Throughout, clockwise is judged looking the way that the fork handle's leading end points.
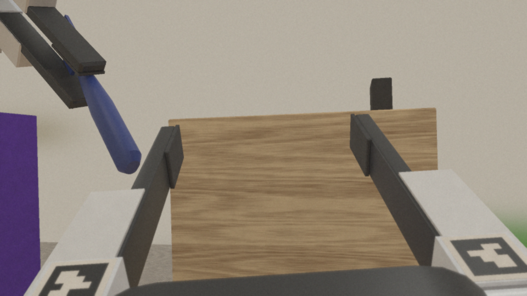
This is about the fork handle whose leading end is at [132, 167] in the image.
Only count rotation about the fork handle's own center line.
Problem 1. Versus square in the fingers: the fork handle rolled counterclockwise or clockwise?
counterclockwise
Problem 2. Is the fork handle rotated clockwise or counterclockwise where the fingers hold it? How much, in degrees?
11° counterclockwise
